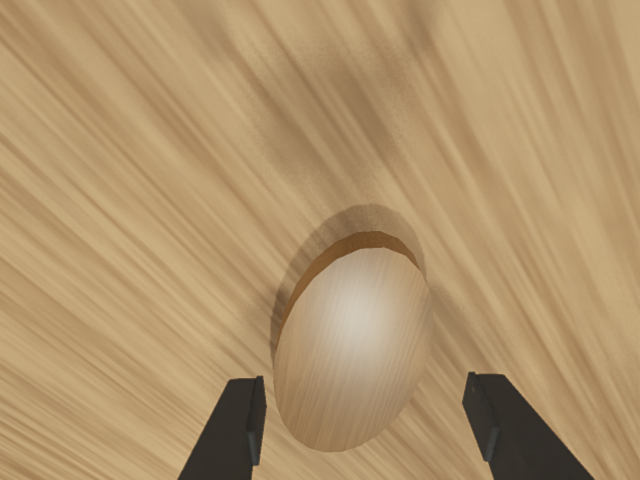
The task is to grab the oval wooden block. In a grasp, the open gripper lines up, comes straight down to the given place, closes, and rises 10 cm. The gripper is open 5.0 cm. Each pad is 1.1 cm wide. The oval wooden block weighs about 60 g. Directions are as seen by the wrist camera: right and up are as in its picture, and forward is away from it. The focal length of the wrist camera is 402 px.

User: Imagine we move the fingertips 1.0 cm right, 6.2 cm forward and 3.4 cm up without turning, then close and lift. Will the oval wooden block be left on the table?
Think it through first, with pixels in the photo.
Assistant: Open fingertips: (309, 250) and (432, 247)
Their height above the table: 0.8 cm
Way in: clear.
The fingers overlap it by 0.6 cm from their tips.
They meet a corner or a slope.
That's too steep for friction to hold.
Answer: Yes

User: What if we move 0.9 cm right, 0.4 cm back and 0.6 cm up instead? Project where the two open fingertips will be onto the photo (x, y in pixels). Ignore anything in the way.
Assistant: (299, 370) and (506, 366)

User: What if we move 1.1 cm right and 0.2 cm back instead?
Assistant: (306, 393) and (509, 389)

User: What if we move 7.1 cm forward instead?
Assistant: (287, 328) and (404, 326)

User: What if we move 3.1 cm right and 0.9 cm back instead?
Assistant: (394, 406) and (614, 402)

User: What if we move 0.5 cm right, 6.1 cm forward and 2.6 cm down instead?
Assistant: (299, 398) and (423, 396)

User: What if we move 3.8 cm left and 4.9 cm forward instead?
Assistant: (183, 341) and (316, 338)

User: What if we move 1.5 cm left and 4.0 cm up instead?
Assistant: (207, 230) and (406, 226)
